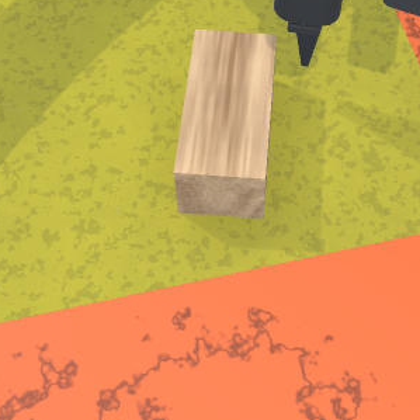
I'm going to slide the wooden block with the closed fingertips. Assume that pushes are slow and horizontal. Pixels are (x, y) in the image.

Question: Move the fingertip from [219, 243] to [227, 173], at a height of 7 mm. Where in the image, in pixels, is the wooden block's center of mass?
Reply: [228, 121]

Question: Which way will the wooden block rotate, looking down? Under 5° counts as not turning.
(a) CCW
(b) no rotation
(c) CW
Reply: b
